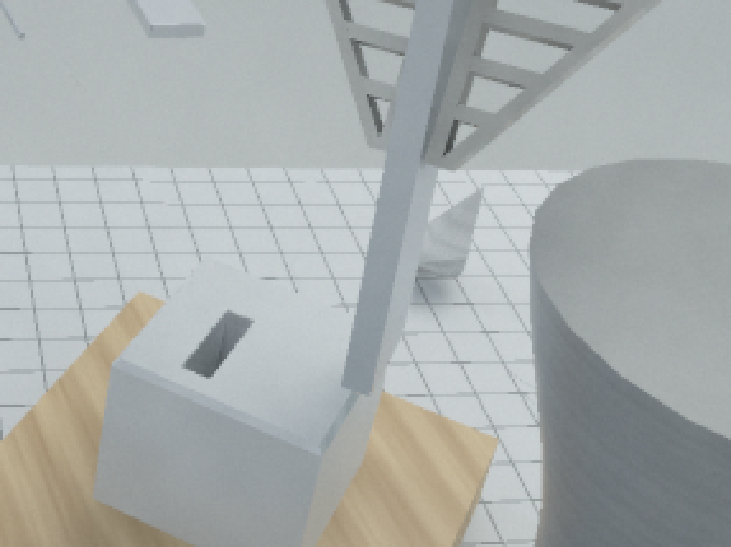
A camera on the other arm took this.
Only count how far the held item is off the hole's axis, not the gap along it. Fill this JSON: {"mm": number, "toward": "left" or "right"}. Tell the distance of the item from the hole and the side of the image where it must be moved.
{"mm": 31.9, "toward": "left"}

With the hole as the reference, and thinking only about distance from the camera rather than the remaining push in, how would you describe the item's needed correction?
Further from the camera

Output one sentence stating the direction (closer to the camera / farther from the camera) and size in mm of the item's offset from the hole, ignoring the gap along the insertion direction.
The item is 4.3 mm closer to the camera.

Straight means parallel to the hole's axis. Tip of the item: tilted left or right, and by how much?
Right by 2°

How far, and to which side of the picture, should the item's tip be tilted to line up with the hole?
2° to the left

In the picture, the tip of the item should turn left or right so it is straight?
left
